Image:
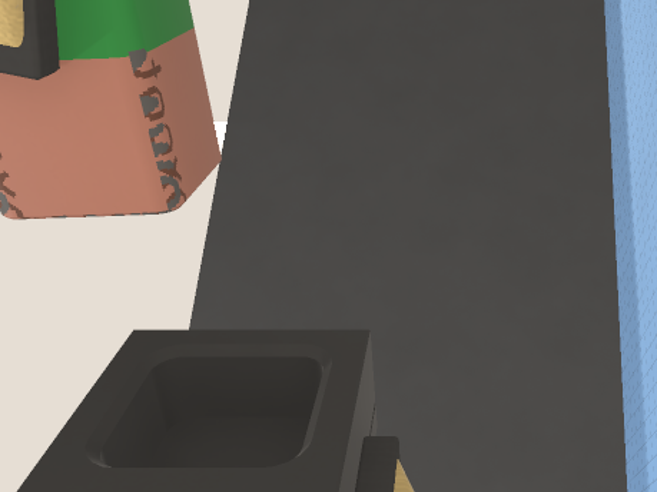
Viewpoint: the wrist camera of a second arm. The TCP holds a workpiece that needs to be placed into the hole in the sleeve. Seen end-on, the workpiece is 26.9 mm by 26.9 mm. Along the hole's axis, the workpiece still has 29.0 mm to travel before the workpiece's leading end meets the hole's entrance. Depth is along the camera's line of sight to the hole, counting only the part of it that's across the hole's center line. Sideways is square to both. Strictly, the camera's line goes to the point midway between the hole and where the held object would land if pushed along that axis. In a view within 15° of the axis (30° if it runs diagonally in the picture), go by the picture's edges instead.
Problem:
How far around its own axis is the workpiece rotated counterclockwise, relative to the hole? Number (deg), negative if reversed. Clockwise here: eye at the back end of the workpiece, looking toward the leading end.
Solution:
0

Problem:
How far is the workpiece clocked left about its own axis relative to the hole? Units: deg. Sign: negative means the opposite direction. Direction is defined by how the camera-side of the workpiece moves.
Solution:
0

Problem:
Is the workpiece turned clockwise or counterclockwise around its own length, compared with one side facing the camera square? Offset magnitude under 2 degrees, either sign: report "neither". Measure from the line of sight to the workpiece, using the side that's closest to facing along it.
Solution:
clockwise

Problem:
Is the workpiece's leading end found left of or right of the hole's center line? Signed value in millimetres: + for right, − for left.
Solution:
-7

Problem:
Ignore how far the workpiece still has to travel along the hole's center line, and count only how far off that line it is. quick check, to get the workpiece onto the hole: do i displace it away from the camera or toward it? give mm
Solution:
toward the camera, 22 mm

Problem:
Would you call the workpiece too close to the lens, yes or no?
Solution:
No

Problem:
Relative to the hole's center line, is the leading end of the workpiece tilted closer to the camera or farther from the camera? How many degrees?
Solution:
closer, 1 degree

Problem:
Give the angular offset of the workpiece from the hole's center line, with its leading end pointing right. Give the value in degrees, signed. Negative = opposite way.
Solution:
+2

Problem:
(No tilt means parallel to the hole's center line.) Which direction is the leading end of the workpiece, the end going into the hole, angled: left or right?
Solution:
right

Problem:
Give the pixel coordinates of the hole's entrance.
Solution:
(218, 398)

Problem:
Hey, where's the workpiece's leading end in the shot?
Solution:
(121, 186)

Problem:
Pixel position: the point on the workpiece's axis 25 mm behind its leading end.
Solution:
(73, 17)

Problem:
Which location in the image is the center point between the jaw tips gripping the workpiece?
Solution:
(67, 43)

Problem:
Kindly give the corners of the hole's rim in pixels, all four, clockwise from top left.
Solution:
(157, 348), (326, 348), (295, 460), (85, 460)

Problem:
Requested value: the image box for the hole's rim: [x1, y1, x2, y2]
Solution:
[85, 348, 326, 460]

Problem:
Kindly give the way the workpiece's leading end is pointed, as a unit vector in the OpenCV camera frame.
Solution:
[0.04, 0.85, 0.52]

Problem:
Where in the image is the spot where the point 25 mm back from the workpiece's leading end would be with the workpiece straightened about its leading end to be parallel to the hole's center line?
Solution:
(79, 17)

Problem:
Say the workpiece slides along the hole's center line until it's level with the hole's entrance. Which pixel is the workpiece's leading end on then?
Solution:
(159, 340)

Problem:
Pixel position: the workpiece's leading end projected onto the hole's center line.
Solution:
(183, 230)
